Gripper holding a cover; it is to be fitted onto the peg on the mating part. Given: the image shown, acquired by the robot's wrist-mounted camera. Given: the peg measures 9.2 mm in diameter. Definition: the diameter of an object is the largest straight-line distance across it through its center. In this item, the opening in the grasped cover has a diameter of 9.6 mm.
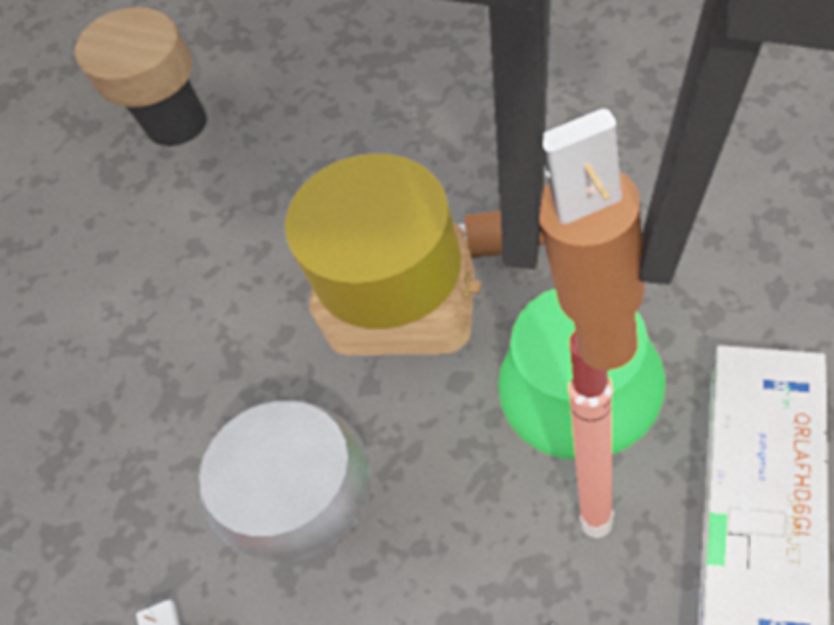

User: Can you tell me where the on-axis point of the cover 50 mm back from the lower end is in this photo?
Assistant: [586, 189]

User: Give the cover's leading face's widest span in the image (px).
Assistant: 60 px

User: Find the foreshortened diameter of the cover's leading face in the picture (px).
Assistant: 51 px

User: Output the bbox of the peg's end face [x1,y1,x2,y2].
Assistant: [575, 326, 601, 349]

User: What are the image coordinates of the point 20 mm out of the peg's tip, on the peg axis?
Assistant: [585, 286]

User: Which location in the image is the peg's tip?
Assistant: [588, 337]

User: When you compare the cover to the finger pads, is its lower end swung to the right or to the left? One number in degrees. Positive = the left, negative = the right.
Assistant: -11

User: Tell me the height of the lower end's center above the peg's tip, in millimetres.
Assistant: 0.7 mm

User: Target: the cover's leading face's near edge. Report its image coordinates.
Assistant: [609, 371]

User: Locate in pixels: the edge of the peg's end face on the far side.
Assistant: [587, 326]

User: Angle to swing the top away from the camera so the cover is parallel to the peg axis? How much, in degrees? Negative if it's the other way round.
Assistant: -1

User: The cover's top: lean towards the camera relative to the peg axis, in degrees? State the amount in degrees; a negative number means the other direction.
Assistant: -1

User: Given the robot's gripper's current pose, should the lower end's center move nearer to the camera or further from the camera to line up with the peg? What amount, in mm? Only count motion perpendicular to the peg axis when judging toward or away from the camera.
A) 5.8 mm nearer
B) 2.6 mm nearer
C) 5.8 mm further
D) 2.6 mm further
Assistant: D

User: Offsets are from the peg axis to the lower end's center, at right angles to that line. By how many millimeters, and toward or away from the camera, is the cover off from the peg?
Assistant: 2.6 mm toward the camera.

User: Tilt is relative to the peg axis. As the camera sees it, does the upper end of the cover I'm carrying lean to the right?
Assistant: No

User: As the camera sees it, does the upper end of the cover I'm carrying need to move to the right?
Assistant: Yes

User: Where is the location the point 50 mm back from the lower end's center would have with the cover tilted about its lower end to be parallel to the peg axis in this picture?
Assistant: [607, 191]

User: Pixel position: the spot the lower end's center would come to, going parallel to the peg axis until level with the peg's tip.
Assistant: [608, 346]

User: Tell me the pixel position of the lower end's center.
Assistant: [608, 345]
